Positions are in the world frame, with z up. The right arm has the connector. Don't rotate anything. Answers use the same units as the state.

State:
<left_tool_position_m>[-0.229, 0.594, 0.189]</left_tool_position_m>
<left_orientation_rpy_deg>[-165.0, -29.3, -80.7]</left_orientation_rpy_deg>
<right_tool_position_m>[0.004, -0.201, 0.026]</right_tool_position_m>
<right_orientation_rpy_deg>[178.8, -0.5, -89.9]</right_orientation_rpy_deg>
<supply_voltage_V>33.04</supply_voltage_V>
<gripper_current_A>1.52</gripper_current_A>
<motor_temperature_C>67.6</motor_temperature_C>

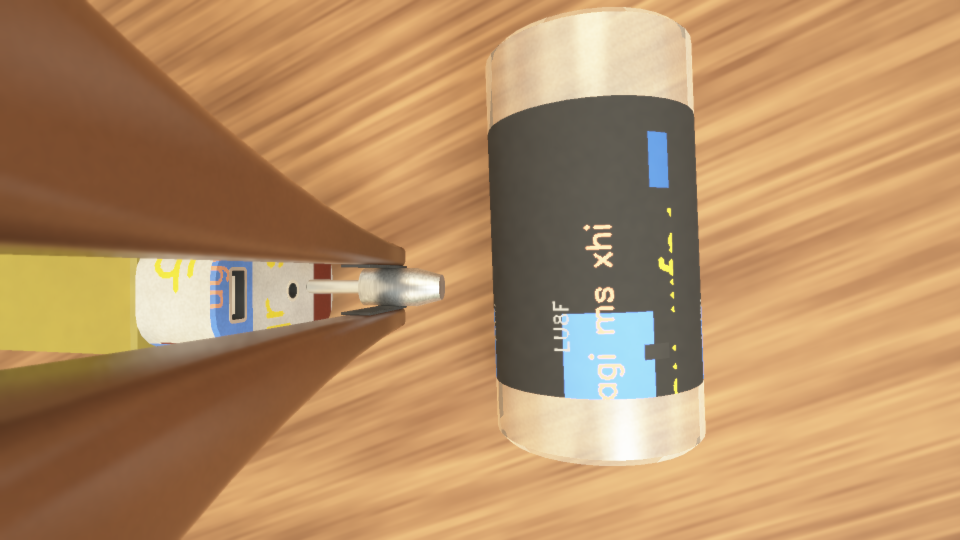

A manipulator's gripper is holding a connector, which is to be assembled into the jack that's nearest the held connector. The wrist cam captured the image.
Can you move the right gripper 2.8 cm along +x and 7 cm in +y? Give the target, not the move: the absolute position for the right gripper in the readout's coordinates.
[0.032, -0.131, 0.026]
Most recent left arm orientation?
[-165.0, -29.3, -80.7]
